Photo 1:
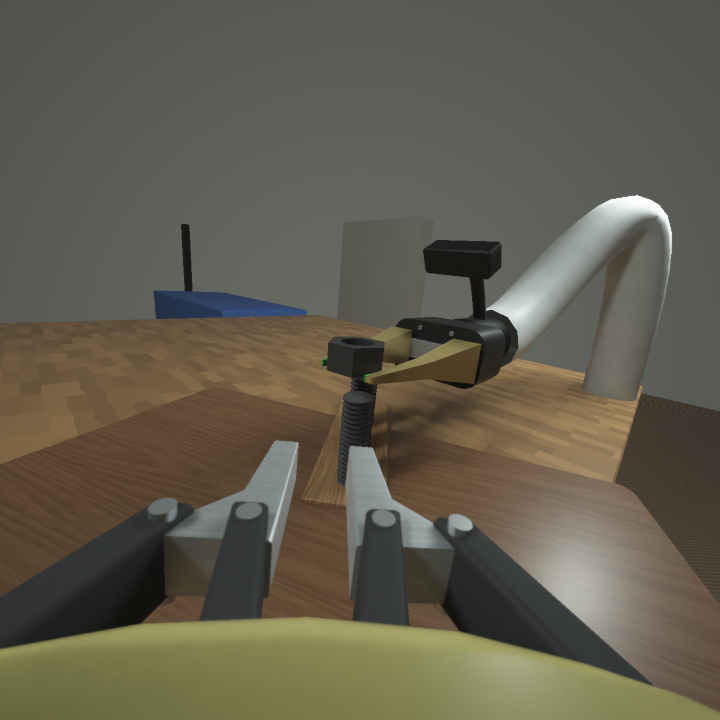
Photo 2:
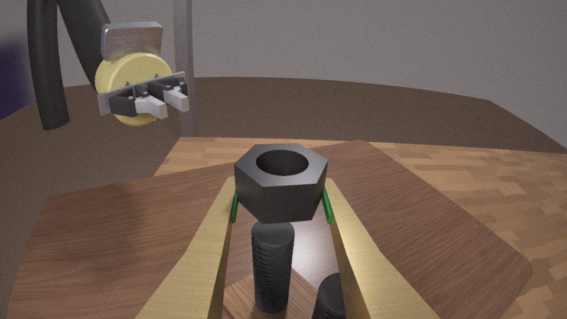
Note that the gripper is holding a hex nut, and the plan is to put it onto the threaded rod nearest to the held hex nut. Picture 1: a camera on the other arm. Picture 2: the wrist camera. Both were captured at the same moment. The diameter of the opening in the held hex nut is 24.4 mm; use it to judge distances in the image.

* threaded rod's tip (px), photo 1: (358, 396)
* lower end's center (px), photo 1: (355, 369)
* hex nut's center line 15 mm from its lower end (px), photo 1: (357, 349)
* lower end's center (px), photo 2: (280, 197)
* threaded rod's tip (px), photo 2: (273, 230)
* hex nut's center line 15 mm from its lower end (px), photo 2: (281, 171)
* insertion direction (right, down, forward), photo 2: [-0.04, 0.88, 0.48]
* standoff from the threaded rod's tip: 20.4 mm
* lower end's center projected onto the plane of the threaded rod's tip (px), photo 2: (279, 227)
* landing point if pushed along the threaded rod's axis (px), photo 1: (353, 395)
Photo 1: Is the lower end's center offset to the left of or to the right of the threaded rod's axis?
left
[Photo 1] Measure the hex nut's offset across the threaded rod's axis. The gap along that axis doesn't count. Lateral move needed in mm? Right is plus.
4.1 mm
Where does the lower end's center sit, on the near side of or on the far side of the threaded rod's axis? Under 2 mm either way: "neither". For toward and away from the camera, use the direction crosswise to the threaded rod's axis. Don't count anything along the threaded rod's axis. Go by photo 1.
neither
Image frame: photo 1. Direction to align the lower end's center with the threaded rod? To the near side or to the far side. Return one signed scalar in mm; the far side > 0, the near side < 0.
-0.5
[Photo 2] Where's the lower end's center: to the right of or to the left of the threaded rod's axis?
right
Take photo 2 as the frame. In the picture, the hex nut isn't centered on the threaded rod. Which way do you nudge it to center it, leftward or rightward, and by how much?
Leftward, 3.3 mm
